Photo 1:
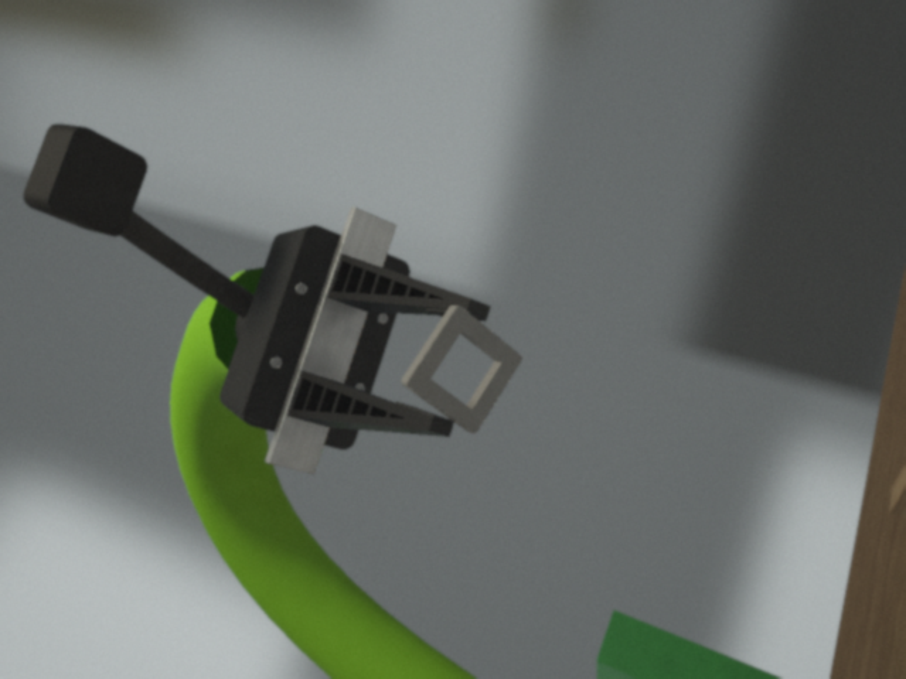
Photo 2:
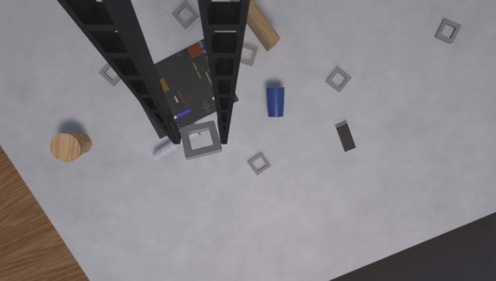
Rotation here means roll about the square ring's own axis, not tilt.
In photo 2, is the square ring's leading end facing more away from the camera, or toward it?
away

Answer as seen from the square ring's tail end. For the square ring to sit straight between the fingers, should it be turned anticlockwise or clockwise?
clockwise
